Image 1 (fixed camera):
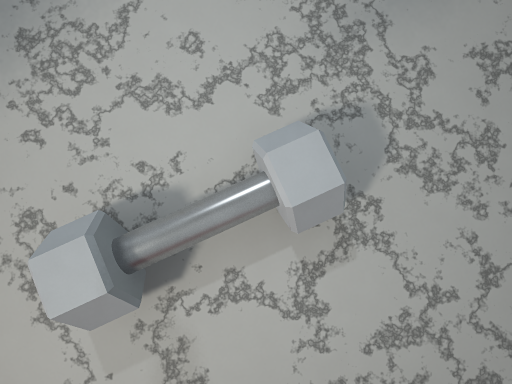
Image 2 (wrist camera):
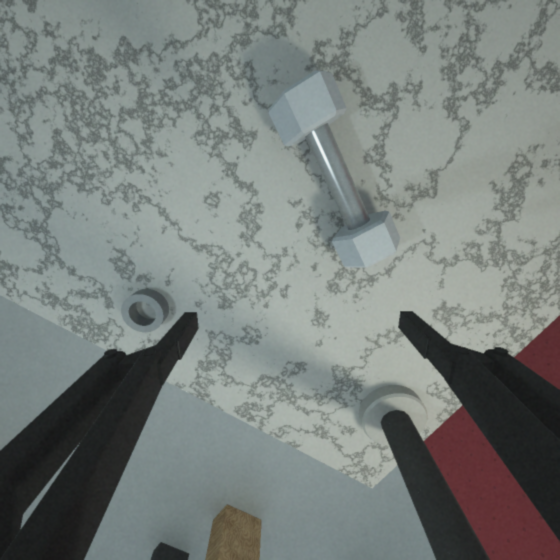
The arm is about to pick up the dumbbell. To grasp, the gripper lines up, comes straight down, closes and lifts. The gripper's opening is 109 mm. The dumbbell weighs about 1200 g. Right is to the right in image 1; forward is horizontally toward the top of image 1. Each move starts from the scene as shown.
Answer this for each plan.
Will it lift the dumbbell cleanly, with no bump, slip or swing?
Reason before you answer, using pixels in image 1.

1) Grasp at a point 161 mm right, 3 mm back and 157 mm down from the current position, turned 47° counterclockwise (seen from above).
Open fingertips: (282, 80) and (403, 204)
Their height above the table: 31 mm
Way in: clear.
Between the pads: nothing. They close 4 mm to the side of it.
Answer: No

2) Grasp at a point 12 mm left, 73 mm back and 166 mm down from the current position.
Open fingertips: (56, 342) and (78, 167)
Their height above the table: 22 mm
Way in: clear.
The fingers overlap it by 35 mm from their tips.
They meet a corner or a slope.
That's too steep for friction to hold.
Answer: No
